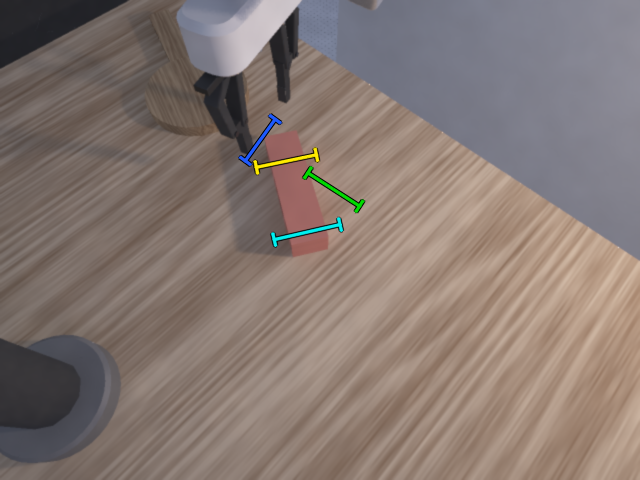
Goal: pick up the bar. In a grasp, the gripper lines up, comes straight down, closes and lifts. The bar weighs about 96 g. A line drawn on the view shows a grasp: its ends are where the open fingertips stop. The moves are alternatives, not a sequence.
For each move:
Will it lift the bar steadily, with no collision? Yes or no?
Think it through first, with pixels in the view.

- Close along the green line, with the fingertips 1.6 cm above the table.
Open fingertips: (307, 172) and (359, 206)
Way in: a finger hits the bar at (304, 169).
Answer: No

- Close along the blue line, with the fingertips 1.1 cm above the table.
Open fingertips: (245, 160) and (275, 119)
Way in: clear.
Between the pads: nothing. They close 0.4 cm to the side of it.
Answer: No
